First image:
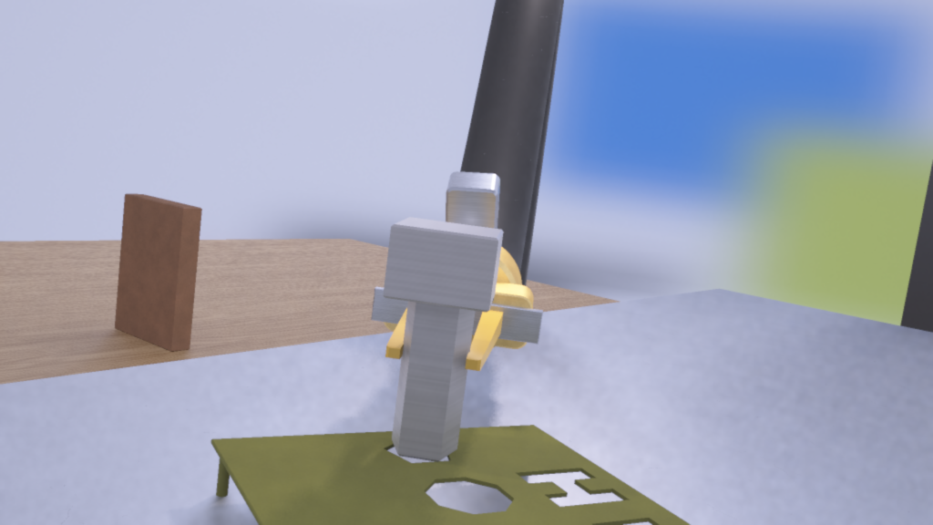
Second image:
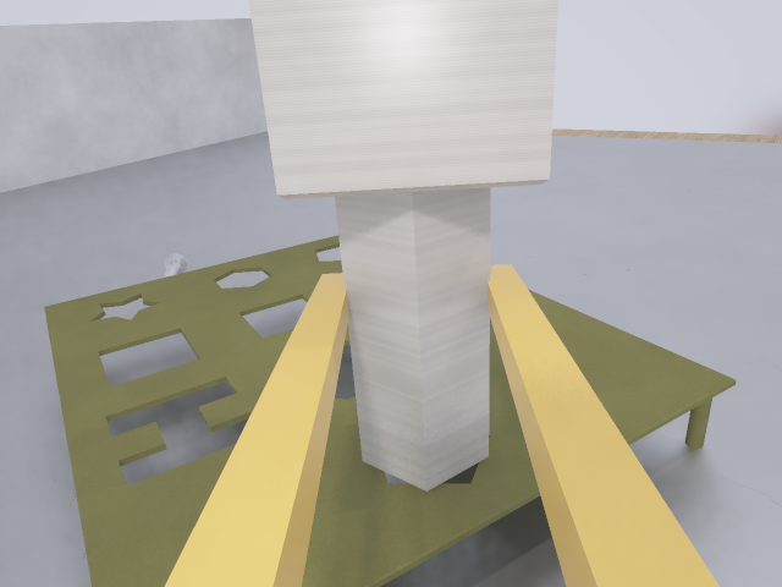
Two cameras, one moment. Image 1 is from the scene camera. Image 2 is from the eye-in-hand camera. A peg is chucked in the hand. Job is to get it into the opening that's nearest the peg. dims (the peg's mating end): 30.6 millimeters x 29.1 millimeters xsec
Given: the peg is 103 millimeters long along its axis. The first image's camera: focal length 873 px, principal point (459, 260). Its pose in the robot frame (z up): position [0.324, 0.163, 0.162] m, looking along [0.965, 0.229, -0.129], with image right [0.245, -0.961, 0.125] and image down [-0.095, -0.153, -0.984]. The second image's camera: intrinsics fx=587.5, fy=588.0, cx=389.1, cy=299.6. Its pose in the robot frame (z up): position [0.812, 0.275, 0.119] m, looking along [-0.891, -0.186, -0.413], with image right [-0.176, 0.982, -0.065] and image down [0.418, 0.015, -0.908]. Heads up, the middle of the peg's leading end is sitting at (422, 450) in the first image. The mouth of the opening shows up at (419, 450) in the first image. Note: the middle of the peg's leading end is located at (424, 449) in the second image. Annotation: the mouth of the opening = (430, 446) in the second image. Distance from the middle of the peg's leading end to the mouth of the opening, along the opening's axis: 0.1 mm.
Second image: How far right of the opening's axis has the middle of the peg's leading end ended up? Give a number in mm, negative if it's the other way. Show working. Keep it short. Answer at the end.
Tip at (424, 449), opening at (430, 446)
Gap along the axis ≈ 0.1 mm
Pushed straight in, it lands at (424, 450)
Its miss has a component of 5.3 px left
Scale that way ≈ 3.98 px/mm
Offset = 5.3 / 3.98 = 1.3 mm
So: -1.3
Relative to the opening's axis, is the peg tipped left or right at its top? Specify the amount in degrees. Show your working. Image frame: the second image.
Tip at (424, 449)
50 mm back along its center line: (415, 263)
If it were straight, that would be at (415, 263)
The difference has a component of 0.0 px right
At about 4.64 px/mm, that's 0.0 / 4.64 = 0.0 mm
Its top leans asin(0.0 / 50) = 0° that way
So: 0°
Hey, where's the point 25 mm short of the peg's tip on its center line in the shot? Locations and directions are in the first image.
(429, 397)
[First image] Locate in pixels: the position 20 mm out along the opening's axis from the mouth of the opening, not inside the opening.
(424, 408)
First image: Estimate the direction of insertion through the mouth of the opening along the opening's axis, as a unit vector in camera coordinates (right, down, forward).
[-0.13, 0.98, 0.13]
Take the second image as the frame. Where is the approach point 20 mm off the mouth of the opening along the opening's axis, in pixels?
(427, 379)
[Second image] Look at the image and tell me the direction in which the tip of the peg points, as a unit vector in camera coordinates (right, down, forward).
[0.06, 0.91, 0.41]
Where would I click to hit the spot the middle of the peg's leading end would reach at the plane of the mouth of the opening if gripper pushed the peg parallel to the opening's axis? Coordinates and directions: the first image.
(422, 450)
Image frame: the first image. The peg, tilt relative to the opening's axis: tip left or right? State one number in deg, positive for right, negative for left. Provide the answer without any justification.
0
